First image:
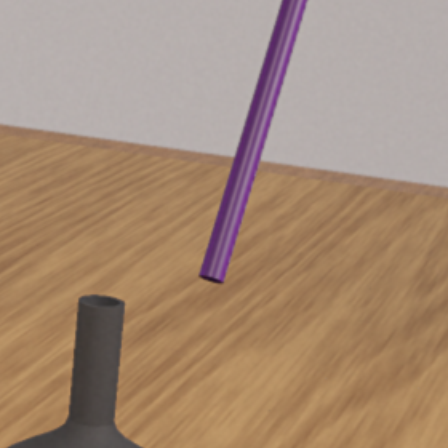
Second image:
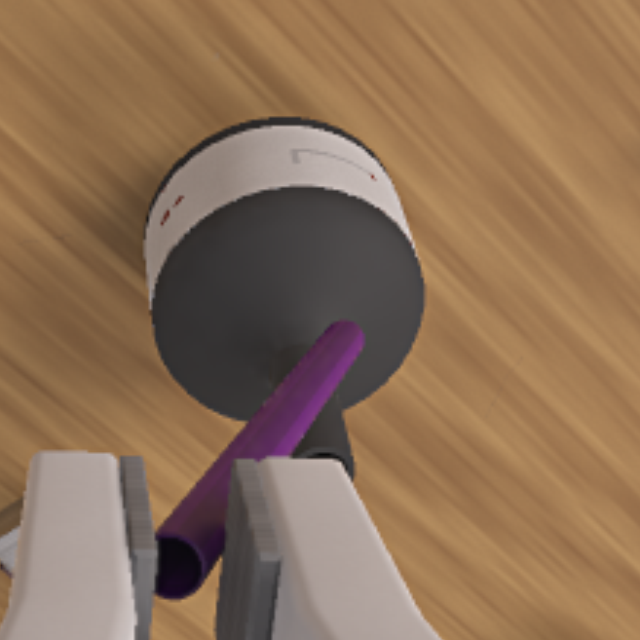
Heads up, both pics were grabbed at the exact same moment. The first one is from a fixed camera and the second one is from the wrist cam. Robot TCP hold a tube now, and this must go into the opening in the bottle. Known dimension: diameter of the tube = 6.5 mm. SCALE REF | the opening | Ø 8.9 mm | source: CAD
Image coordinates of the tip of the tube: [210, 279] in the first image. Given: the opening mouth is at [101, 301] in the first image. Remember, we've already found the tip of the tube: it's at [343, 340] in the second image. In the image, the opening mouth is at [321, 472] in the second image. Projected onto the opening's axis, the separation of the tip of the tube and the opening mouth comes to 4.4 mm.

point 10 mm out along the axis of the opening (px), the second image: [329, 510]
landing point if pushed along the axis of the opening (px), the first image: [209, 295]
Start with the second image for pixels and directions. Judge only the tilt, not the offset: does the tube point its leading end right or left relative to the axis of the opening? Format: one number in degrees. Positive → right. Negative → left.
9.9
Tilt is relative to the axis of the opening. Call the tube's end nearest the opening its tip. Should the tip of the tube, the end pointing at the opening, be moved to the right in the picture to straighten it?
No
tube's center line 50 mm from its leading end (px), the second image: [295, 403]
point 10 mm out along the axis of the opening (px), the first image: [105, 262]
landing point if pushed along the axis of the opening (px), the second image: [339, 324]
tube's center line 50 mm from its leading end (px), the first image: [264, 99]
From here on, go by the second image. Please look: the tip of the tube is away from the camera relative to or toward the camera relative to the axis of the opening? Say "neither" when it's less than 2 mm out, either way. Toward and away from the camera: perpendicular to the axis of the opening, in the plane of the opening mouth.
toward
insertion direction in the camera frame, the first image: [-0.05, 0.97, 0.22]
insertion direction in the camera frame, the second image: [0.03, -0.65, 0.76]
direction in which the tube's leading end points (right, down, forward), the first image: [-0.33, 0.92, -0.19]
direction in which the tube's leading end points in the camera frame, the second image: [0.33, -0.27, 0.90]
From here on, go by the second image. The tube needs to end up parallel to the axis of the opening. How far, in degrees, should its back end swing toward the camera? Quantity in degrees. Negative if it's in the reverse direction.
-27.7
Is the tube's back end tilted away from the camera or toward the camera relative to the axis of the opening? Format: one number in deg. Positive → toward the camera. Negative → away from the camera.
27.7
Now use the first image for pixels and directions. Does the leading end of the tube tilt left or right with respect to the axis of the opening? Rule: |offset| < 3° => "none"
left
